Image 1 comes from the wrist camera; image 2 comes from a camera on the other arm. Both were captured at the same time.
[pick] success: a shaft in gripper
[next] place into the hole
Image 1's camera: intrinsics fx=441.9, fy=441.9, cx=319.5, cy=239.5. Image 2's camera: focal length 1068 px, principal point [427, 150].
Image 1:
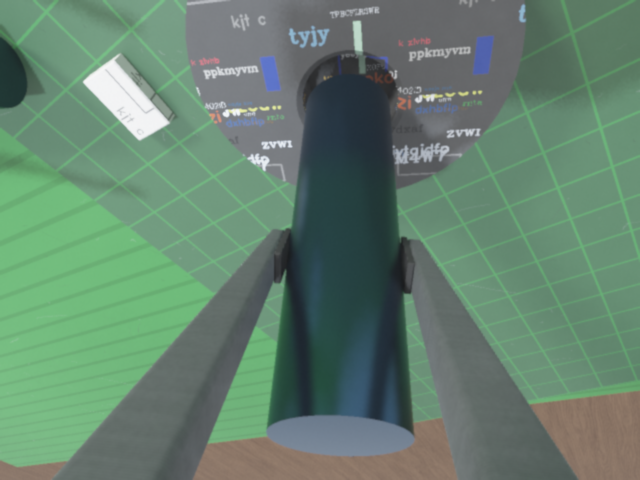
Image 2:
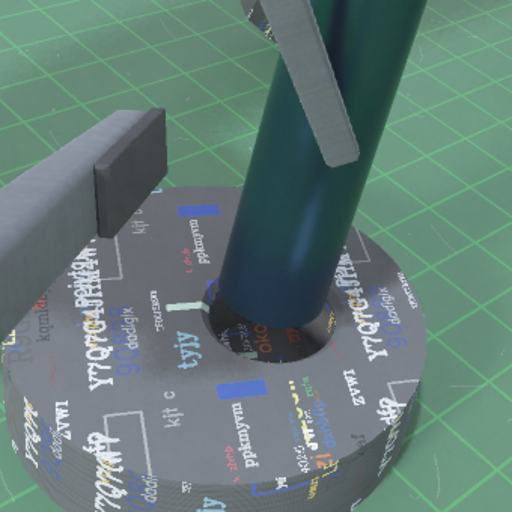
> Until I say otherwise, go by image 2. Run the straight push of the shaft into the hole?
Not yet. Swing the shaft's rear end 6 degrees to the left and 3 degrees nearer to the camera, pivoting on its tip. Then guide it straight in.
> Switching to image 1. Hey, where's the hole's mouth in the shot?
[349, 104]
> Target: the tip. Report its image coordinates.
[347, 112]
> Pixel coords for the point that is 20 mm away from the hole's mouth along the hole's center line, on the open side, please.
[347, 135]
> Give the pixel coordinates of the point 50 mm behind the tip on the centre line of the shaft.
[344, 227]
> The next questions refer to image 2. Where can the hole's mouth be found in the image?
[273, 310]
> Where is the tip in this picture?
[272, 290]
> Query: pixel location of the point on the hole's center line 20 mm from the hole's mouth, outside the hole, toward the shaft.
[282, 252]
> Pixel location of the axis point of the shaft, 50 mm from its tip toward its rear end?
[320, 129]
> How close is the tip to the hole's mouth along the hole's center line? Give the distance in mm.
7.6 mm
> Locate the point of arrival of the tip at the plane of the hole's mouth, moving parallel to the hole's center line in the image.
[268, 311]
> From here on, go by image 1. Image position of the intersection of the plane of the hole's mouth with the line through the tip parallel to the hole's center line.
[348, 101]
